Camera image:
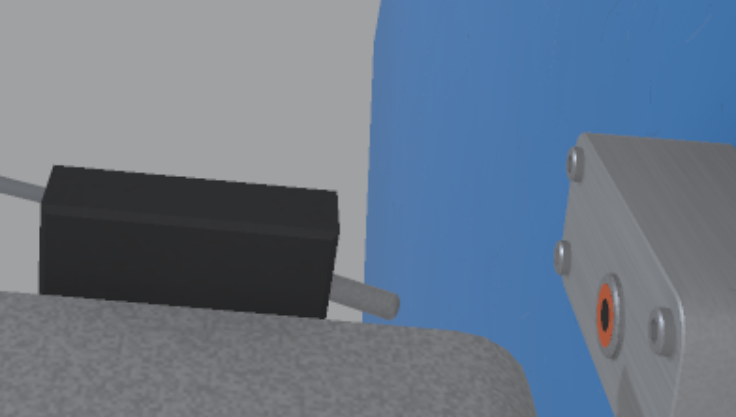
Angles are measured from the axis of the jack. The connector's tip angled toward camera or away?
toward

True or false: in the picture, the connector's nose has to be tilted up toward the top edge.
True

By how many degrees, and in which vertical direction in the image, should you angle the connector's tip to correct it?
13° up

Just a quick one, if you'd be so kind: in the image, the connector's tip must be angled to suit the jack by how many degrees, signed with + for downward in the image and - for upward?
-13°

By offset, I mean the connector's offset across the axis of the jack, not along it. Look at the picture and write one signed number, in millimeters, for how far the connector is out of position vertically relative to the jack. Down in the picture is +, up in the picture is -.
+1.5 mm

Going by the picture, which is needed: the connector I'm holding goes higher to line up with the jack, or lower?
higher

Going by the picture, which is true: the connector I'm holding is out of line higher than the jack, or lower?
lower
